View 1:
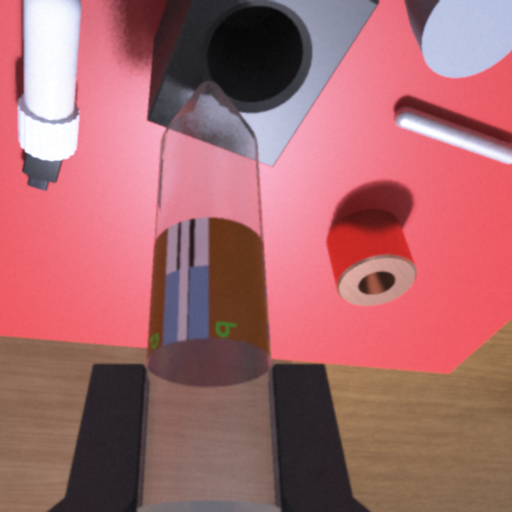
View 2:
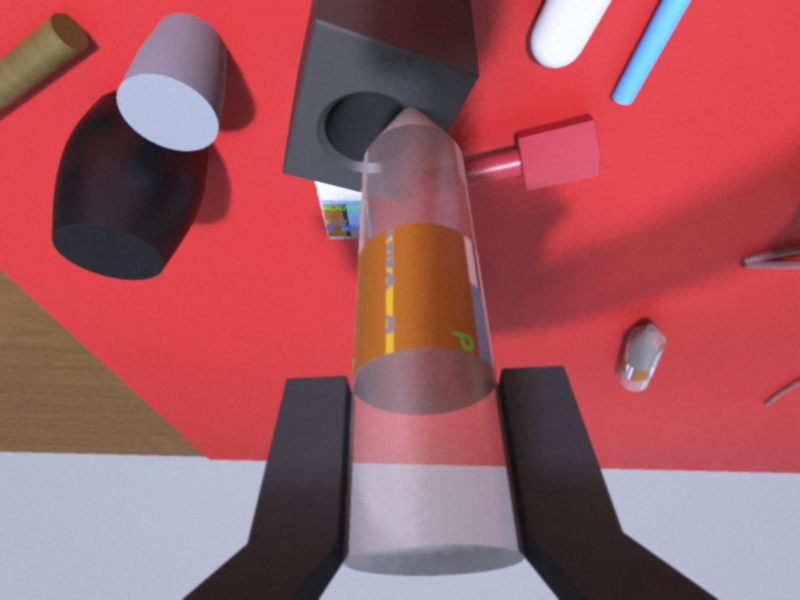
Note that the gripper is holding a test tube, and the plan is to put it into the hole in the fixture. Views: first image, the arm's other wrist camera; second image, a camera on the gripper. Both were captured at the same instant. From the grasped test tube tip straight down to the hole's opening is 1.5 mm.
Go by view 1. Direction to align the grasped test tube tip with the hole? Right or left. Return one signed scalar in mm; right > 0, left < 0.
12.4
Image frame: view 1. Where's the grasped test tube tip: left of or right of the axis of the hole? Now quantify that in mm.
12.4 mm left
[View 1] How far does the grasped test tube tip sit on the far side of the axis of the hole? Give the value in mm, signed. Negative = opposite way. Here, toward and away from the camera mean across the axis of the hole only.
5.1
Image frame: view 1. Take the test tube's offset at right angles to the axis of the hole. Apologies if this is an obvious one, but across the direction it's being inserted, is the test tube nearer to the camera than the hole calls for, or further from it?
further
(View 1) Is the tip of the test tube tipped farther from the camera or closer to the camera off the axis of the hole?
closer
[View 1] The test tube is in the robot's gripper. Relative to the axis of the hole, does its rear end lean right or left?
left
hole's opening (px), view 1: [255, 61]
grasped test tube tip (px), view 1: [208, 91]
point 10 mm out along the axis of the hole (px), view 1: [258, 82]
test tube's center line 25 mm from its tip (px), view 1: [208, 162]
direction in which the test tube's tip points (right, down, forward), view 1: [0.00, -0.88, 0.48]
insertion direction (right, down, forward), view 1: [-0.02, -0.80, 0.60]
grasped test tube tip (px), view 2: [410, 117]
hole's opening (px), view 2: [368, 136]
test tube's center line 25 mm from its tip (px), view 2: [413, 180]
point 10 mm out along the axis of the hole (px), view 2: [367, 163]
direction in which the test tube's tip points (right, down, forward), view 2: [-0.02, -0.80, 0.61]
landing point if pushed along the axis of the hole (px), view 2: [410, 113]
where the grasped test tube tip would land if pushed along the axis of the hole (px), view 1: [208, 87]
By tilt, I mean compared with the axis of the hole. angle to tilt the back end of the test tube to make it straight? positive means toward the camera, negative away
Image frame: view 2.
-8°
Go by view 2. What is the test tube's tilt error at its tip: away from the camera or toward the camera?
The tip is off by 8° away from the camera.
